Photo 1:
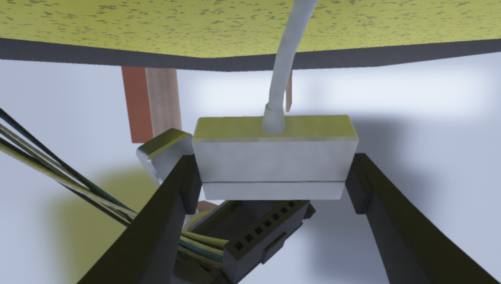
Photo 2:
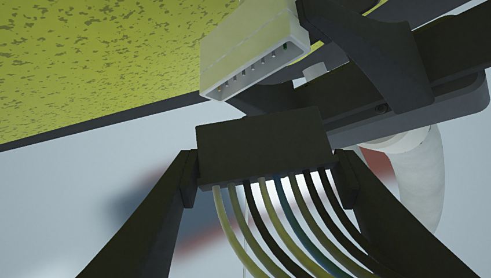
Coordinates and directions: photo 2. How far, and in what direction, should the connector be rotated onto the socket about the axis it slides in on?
44 degrees counterclockwise

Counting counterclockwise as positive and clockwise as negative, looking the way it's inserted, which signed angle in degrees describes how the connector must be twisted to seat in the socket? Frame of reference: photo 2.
44°

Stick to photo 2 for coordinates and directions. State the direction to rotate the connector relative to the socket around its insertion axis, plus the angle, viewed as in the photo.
counterclockwise, 44°

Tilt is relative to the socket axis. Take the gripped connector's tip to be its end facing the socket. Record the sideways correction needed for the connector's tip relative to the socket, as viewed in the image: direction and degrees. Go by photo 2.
Right, 7°

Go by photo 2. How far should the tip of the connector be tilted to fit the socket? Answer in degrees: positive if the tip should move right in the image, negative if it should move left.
+7°

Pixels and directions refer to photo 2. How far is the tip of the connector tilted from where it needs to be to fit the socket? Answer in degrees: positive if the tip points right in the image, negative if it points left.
-7°

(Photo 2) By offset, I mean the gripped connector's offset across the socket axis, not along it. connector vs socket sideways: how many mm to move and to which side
2 mm, left

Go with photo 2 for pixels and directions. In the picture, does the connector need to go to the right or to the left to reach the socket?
It needs to go to the left.

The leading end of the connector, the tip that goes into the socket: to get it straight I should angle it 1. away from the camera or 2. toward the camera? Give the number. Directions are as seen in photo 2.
2

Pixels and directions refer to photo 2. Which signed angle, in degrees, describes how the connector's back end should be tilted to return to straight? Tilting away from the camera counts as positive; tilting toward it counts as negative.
+4°

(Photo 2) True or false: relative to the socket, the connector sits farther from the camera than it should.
True

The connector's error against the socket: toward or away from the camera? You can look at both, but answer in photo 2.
Away
